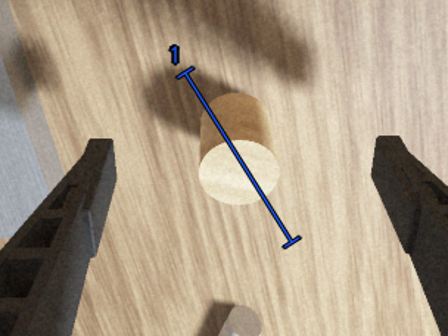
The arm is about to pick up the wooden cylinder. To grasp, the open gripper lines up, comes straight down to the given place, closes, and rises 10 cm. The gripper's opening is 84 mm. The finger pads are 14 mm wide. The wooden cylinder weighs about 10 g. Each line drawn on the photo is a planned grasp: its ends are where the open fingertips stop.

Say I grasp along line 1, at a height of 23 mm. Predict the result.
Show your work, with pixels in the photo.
Open fingertips: (185, 72) and (291, 242)
Way in: clear.
The fingers overlap it by 6 mm from their tips.
Width at the pads: 26 mm
Once gripped, the pads press on it head-on.
Weight: about 10 g
Center of mass: (237, 145), 1 mm horizontally from the middle of where it's gripped
The pads can hold that.
Answer: It's held firmly, and lifts cleanly.
